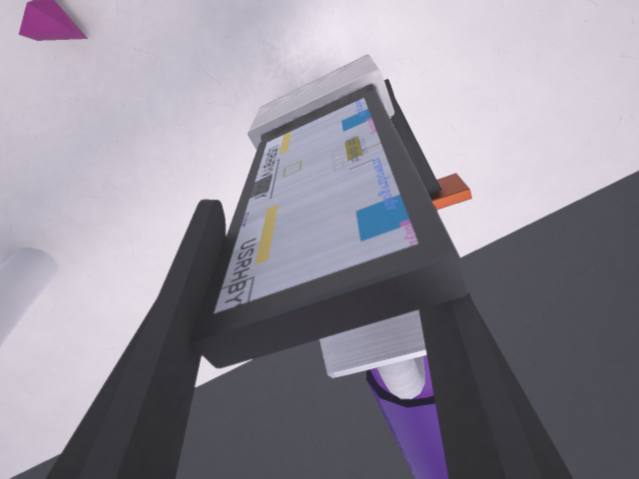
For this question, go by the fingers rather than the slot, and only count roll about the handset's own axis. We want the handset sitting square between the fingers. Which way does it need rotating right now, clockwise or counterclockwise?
It needs rotating clockwise, by 26°.
